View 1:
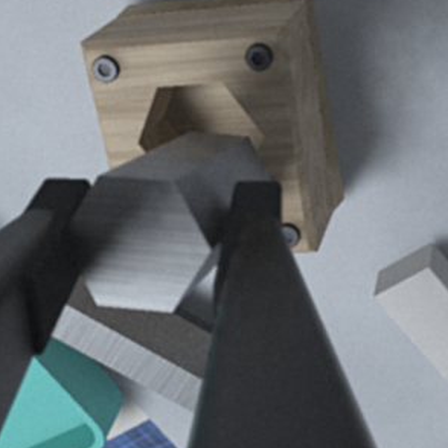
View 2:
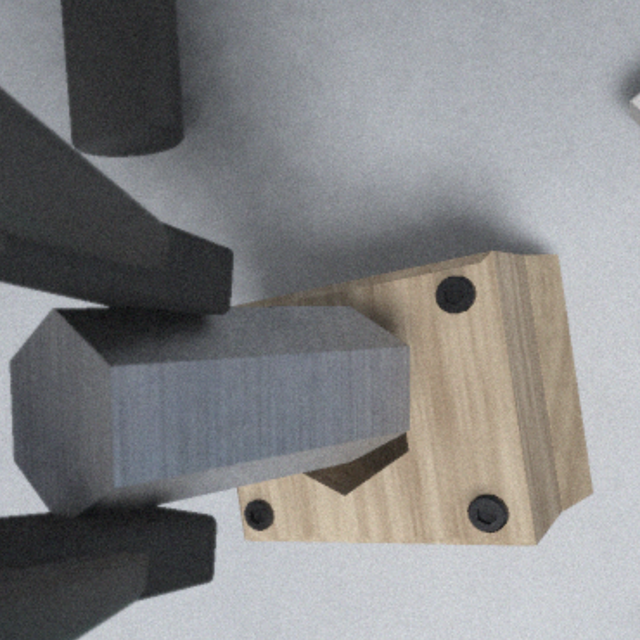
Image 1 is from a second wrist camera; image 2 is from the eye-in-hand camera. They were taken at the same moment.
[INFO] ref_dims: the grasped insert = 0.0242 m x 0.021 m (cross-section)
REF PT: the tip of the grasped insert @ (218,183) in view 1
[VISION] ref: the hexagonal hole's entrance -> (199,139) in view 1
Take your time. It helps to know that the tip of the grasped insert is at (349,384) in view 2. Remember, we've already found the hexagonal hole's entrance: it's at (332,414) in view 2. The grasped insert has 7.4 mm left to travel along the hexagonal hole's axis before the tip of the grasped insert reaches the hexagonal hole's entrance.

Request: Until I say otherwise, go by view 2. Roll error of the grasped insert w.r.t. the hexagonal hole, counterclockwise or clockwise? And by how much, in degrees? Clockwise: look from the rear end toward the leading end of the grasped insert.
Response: clockwise, 8 degrees

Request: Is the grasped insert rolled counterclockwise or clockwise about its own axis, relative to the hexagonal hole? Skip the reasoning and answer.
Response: clockwise

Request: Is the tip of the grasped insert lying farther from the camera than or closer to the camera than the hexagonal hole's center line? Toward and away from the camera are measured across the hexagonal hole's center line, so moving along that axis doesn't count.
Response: closer

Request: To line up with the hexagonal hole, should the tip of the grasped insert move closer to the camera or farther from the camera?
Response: farther

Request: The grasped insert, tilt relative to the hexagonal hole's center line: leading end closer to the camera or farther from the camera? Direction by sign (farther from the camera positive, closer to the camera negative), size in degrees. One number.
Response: -12

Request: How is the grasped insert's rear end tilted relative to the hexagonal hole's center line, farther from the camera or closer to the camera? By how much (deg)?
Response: farther, 12 degrees

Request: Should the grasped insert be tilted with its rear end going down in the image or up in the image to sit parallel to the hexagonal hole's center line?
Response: down

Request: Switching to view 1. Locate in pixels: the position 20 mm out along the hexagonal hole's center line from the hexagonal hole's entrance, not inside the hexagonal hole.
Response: (169,176)

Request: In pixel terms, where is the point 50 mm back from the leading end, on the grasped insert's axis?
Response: (139,241)

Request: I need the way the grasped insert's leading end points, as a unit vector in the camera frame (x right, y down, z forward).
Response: [0.13, -0.21, 0.97]

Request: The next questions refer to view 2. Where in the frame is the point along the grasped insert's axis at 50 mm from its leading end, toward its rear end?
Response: (74,416)

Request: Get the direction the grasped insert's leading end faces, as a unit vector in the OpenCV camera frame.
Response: [0.76, -0.07, 0.64]

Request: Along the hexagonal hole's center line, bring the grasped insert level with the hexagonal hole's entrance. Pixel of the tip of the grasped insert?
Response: (368,380)

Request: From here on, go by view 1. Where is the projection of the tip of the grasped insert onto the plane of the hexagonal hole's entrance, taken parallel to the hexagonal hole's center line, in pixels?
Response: (227,170)

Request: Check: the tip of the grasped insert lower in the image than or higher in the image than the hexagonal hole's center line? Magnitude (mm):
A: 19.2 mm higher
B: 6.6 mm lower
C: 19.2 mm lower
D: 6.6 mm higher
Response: B

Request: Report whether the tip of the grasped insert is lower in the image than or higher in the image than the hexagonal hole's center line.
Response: lower

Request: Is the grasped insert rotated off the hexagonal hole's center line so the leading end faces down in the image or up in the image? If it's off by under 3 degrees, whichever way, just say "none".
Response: down
